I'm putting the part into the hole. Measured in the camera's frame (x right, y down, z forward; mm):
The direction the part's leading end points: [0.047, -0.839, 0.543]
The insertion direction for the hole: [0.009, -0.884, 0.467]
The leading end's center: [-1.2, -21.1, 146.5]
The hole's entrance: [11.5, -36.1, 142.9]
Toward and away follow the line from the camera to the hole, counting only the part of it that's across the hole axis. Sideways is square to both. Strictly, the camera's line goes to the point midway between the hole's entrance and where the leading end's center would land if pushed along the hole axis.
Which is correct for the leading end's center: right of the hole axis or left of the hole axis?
left

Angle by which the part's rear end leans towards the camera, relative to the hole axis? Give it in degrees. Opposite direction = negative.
5

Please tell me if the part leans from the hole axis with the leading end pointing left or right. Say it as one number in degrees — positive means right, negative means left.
2

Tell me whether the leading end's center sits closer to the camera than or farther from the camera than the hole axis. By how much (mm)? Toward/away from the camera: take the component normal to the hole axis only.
farther, 9.7 mm
